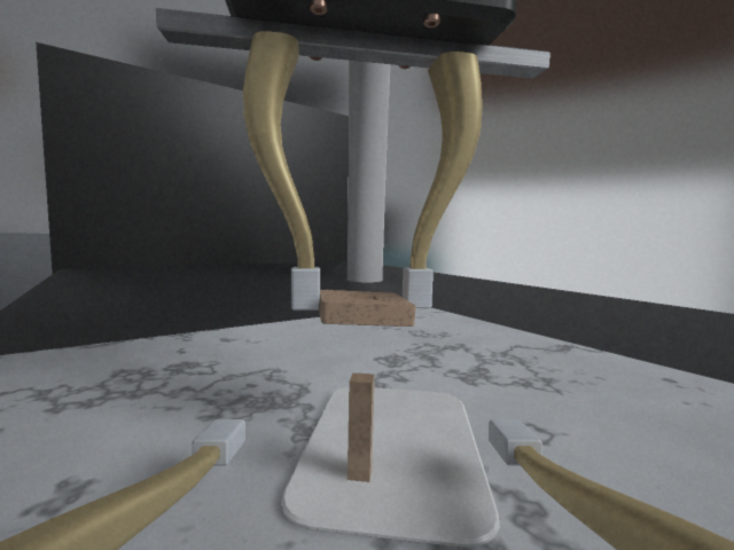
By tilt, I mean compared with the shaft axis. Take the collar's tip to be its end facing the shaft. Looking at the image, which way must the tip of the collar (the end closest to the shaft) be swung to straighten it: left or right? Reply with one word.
right
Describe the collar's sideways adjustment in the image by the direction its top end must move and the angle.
Left, 3°
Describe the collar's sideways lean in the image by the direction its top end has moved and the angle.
Right, 3°
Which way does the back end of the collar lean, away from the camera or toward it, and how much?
Away from the camera, 2 degrees.
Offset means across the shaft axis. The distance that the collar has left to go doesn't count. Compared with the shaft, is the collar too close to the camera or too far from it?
Too far
